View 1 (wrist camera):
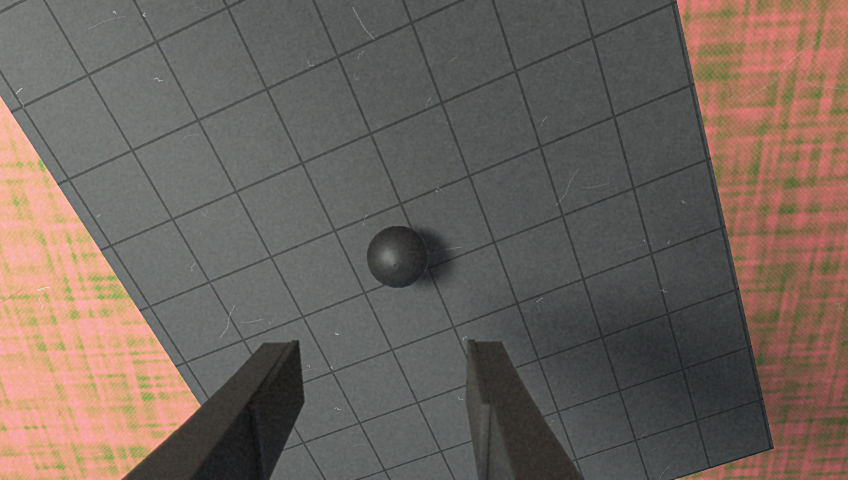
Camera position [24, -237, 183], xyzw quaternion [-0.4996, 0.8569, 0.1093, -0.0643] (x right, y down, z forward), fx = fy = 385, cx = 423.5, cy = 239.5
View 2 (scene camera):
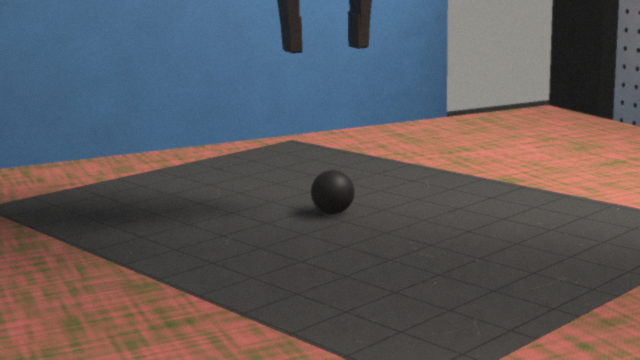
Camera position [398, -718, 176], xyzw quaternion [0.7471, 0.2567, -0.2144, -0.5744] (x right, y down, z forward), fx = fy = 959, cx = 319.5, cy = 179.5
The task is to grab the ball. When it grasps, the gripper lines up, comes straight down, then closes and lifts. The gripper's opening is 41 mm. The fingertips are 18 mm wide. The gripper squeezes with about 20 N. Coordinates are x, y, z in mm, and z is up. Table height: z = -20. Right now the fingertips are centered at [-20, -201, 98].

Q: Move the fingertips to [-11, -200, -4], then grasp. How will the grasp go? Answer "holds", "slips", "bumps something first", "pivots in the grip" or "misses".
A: holds

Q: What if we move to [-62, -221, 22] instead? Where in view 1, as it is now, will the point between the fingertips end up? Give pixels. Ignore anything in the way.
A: [485, 326]

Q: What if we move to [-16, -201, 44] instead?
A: [393, 281]
